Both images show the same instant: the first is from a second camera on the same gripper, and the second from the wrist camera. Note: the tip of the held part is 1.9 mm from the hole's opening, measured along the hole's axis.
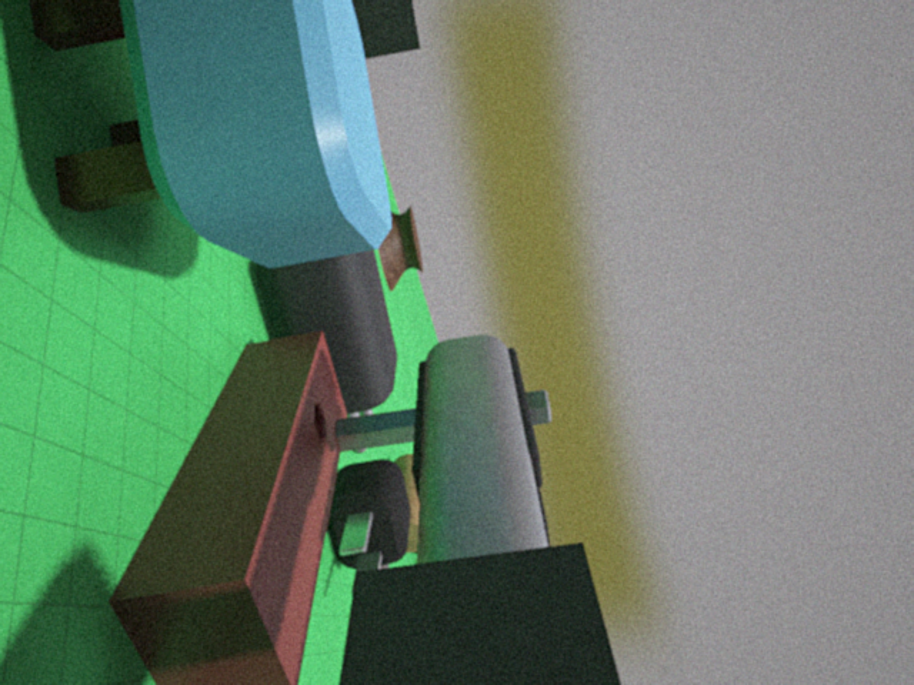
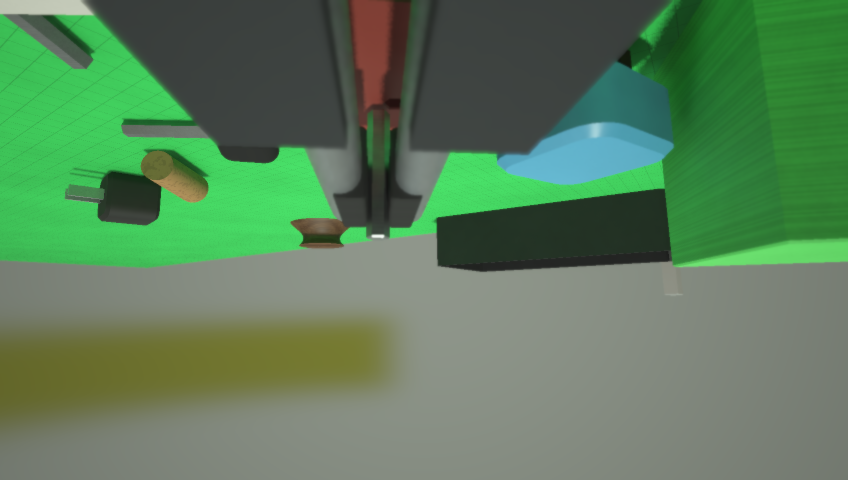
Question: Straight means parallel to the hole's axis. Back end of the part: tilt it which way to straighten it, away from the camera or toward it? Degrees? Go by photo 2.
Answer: Away from the camera, 2°
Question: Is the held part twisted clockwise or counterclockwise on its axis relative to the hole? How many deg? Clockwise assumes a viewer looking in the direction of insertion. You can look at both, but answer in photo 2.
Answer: 0°
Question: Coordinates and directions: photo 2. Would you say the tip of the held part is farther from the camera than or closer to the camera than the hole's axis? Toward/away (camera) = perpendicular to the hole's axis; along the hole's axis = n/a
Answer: farther
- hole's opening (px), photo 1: (320, 421)
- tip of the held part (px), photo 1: (338, 435)
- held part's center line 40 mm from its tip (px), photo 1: (537, 407)
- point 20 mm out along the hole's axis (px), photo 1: (422, 404)
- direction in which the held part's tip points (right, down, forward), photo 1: [-0.99, 0.15, 0.05]
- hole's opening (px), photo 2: (396, 104)
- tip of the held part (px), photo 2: (378, 112)
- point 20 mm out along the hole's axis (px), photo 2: (396, 163)
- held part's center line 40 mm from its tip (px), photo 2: (377, 231)
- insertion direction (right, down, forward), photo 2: [-0.02, -0.99, 0.14]
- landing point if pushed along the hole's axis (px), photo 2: (378, 107)
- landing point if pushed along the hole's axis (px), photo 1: (329, 437)
